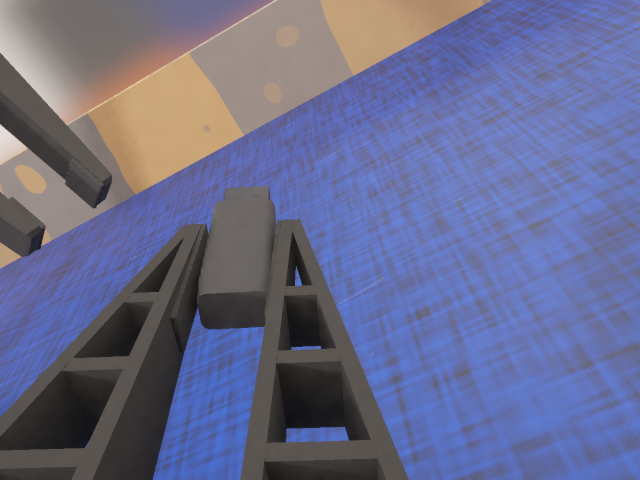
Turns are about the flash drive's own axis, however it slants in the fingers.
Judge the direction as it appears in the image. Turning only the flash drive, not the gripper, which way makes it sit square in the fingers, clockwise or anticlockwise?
Anticlockwise
